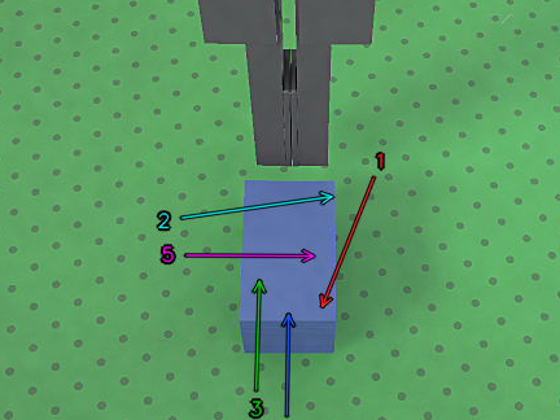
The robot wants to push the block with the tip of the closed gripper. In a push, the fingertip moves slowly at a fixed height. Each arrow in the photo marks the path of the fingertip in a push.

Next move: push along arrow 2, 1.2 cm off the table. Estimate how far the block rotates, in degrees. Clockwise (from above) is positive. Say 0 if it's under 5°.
56
